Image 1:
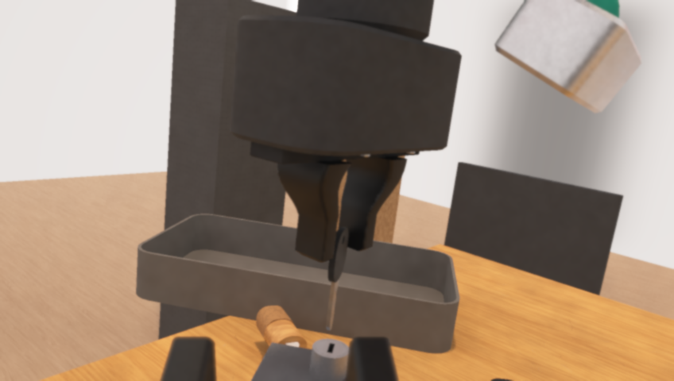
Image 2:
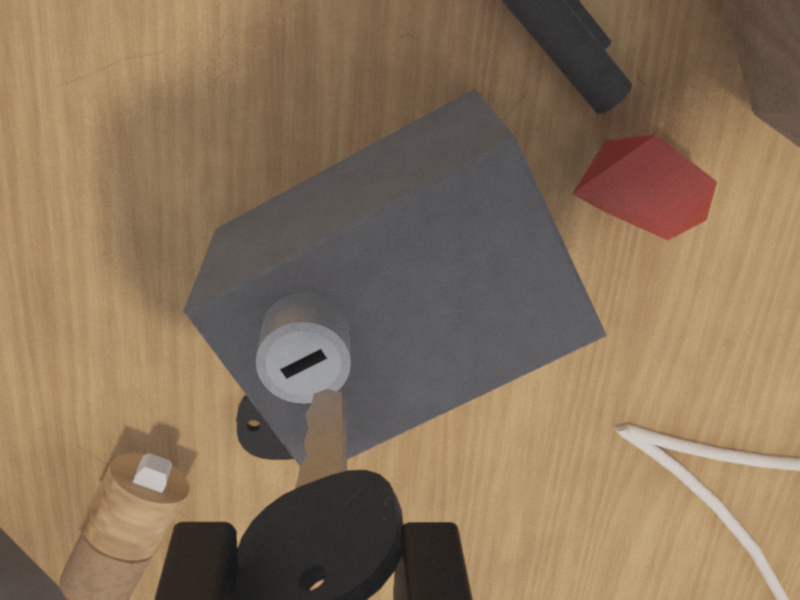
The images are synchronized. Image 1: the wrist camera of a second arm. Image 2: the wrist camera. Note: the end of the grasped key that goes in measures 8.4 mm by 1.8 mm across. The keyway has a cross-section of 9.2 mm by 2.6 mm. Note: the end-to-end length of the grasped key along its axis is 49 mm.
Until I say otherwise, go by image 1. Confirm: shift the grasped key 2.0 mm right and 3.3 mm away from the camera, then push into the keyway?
Not yet. Twist the grasped key 6 deg counterclockwise, as seen from its tail end. Then make that move, and slide it straight in.
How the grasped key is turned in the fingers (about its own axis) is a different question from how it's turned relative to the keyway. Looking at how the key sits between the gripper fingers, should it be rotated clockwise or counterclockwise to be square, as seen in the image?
Clockwise
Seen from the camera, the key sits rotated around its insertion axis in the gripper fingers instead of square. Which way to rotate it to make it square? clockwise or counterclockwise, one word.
clockwise
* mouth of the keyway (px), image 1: (331, 348)
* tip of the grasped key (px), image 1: (329, 329)
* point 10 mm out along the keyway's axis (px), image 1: (333, 329)
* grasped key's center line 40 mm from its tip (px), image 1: (339, 249)
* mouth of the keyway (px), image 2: (303, 363)
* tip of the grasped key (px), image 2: (322, 395)
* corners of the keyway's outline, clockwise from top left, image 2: (279, 369), (320, 348), (327, 358), (286, 379)
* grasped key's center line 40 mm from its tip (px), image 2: (317, 558)
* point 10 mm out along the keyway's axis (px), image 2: (301, 392)
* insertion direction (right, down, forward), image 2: [-0.07, -0.44, 0.90]
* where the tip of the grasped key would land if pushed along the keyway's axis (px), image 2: (323, 362)
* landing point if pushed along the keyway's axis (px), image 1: (326, 351)
